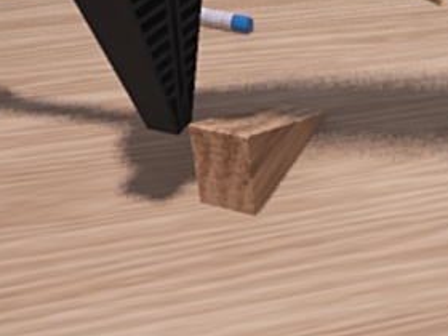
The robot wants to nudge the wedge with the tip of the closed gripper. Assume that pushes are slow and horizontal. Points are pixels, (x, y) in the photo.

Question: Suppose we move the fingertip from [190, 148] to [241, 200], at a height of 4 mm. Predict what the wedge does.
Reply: It slides, and turns counterclockwise by about 25° (seen from above).
